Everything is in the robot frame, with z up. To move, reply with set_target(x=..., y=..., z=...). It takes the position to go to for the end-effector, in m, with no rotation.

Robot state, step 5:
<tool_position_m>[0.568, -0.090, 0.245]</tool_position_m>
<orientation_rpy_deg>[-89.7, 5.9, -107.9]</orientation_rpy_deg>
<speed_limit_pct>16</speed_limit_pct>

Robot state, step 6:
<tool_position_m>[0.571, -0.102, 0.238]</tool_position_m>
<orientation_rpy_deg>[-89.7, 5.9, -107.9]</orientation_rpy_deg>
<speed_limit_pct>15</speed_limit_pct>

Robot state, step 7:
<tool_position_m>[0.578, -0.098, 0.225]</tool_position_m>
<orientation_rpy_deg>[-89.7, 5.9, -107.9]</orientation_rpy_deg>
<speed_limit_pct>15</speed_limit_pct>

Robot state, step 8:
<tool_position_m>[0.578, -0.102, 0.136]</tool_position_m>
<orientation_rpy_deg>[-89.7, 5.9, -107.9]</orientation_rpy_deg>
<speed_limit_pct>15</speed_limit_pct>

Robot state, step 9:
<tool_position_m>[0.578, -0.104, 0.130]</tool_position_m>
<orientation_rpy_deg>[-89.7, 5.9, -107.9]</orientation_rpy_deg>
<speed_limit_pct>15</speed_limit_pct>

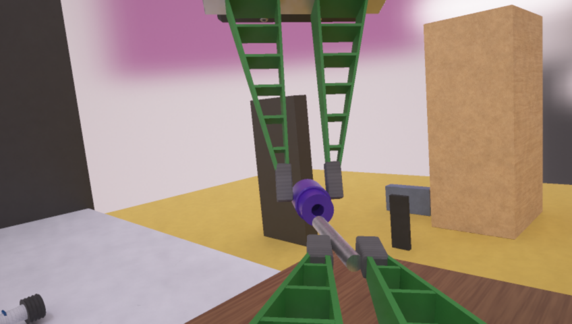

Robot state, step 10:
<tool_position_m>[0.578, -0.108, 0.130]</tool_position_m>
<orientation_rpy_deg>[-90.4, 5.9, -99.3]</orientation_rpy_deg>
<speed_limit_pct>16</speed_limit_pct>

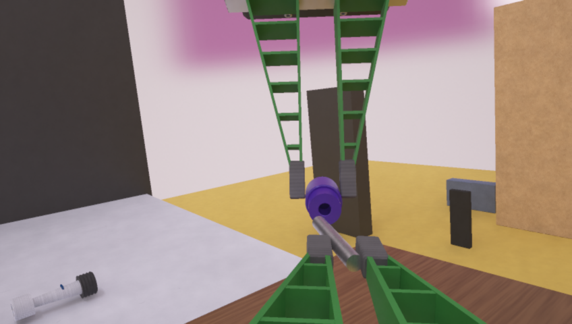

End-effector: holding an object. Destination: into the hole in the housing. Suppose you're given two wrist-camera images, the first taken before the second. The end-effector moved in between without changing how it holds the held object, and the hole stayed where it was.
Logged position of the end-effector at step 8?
[0.578, -0.102, 0.136]

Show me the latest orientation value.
[-90.4, 5.9, -99.3]
